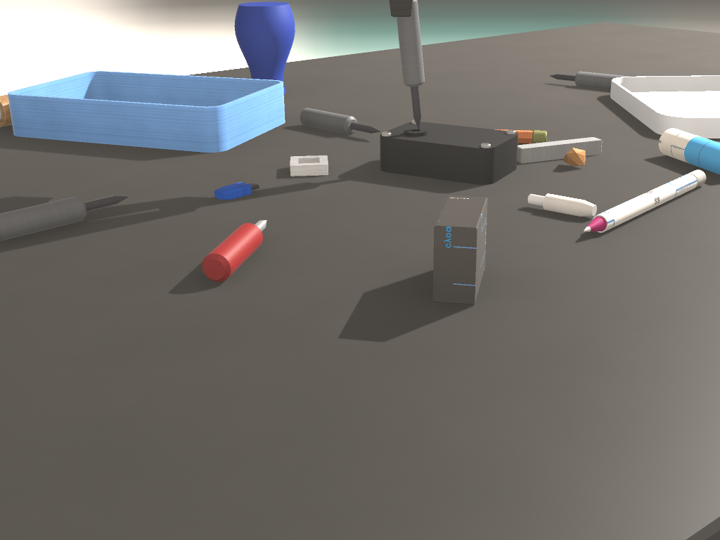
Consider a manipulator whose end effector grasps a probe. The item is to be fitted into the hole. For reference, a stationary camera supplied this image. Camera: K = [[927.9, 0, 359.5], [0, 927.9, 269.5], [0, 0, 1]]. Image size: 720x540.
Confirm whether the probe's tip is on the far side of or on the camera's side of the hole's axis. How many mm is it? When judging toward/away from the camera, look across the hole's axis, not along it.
Hard to tell from this view: probably between 3.0 mm to the camera's side and 10.0 mm to the far side. I'd look again from closer, or from another side.

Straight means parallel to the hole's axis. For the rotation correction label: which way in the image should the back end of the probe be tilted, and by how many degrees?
Right, 6°

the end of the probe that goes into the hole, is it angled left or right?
right

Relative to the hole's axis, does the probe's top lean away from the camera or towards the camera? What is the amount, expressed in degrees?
towards, 1°
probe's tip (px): [418, 129]
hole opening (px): [415, 130]
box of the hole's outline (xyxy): [410, 129, 420, 131]
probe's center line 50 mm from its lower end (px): [410, 50]
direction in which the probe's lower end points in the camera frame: [0.12, 0.93, 0.36]
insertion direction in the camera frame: [0.01, 0.93, 0.36]

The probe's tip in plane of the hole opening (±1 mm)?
yes
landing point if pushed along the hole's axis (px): [418, 129]
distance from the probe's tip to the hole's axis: 3.7 mm
